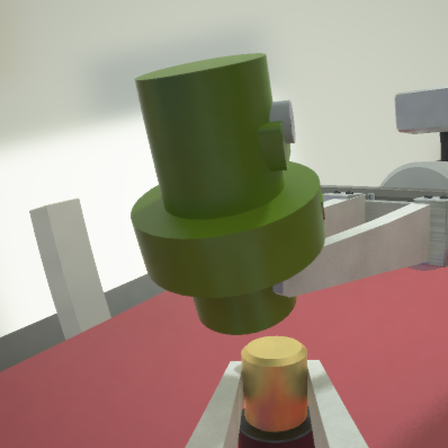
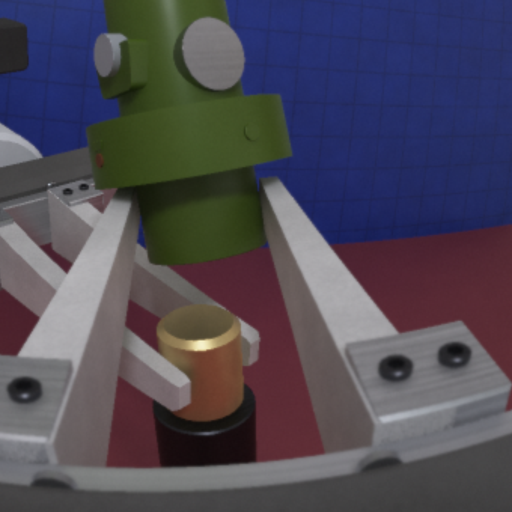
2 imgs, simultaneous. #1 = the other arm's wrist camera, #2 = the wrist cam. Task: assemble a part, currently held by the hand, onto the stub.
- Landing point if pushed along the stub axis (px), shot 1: (248, 351)
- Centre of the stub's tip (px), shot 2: (198, 321)
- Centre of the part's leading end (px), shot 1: (246, 302)
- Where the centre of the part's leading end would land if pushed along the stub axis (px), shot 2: (211, 305)
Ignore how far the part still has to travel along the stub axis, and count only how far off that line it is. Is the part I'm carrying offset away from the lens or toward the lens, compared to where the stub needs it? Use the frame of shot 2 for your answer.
It's offset away from the lens.
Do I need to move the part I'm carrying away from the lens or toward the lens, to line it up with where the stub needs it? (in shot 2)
I need to move it toward the lens.
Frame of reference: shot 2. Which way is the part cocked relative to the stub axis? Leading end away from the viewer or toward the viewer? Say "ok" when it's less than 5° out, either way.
Toward
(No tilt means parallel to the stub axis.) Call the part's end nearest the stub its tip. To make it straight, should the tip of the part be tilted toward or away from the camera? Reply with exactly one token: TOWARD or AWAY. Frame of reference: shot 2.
AWAY
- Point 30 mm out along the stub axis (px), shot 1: (271, 267)
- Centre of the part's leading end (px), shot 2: (208, 251)
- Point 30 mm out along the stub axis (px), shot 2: (192, 230)
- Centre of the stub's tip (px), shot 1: (274, 346)
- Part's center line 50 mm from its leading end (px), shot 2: (178, 86)
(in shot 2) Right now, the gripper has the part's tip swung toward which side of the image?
Right
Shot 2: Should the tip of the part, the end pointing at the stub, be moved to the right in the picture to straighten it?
No
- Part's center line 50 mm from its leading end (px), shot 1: (218, 164)
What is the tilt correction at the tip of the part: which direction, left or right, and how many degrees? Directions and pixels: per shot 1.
Left, 7°
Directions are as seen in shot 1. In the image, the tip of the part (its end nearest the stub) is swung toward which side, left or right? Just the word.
right
